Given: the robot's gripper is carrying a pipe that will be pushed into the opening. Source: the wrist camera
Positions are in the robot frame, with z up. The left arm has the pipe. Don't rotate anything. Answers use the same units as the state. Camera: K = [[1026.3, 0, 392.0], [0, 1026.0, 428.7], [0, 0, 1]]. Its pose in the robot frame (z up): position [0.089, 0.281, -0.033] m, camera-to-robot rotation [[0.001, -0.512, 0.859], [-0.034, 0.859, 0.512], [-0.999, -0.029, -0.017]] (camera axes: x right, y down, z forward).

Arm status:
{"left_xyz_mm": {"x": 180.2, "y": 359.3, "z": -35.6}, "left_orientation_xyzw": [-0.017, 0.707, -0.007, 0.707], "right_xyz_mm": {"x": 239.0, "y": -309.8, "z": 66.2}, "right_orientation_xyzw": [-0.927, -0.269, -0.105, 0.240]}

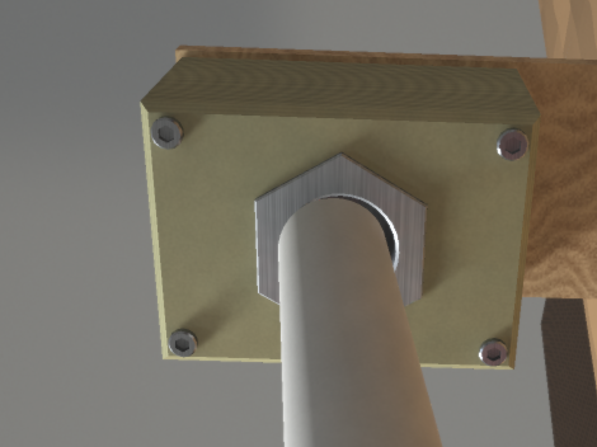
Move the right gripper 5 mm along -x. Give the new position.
{"x": 234.0, "y": -309.8, "z": 66.2}
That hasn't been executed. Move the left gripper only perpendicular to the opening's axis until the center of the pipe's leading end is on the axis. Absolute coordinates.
{"x": 180.2, "y": 362.4, "z": -36.9}
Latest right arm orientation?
[-0.927, -0.269, -0.105, 0.240]
